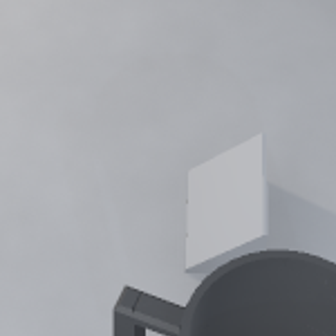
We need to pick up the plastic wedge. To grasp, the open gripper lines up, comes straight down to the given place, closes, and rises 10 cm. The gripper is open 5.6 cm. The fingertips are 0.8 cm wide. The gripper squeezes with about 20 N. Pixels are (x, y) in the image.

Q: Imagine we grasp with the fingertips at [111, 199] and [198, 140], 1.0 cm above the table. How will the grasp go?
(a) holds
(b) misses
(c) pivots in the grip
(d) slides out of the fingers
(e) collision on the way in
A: b
